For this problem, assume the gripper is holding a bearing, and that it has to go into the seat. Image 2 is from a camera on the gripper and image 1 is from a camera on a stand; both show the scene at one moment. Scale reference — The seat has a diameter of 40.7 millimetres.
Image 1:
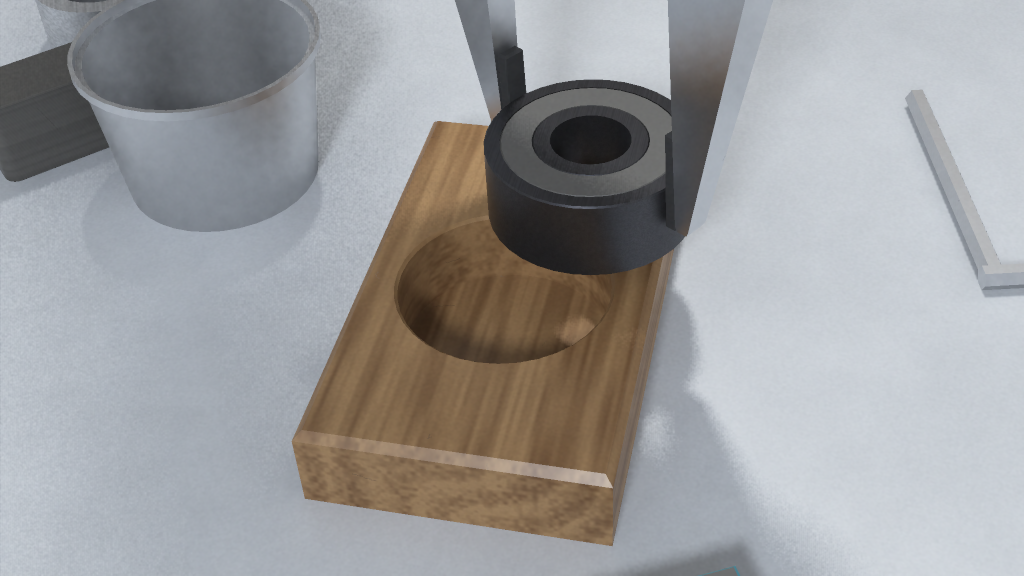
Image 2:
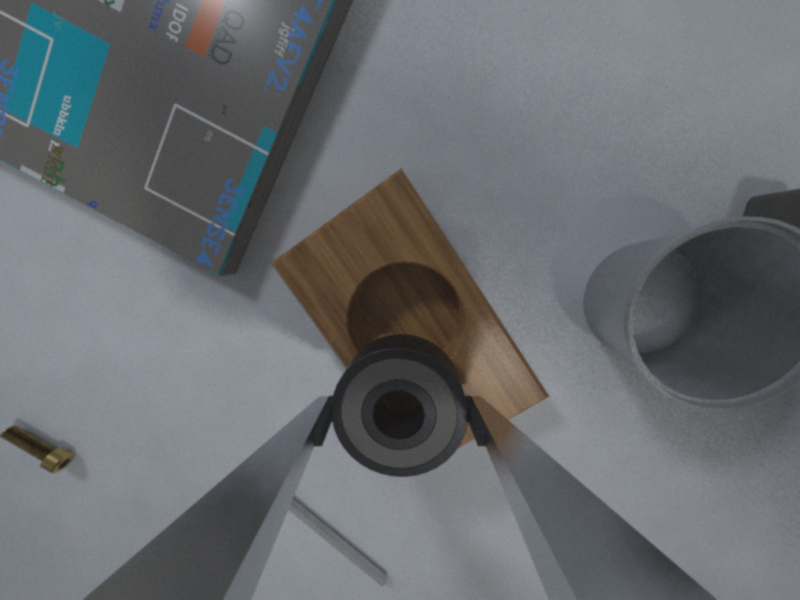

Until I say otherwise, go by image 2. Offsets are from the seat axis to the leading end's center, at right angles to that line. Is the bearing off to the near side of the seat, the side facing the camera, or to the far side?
far
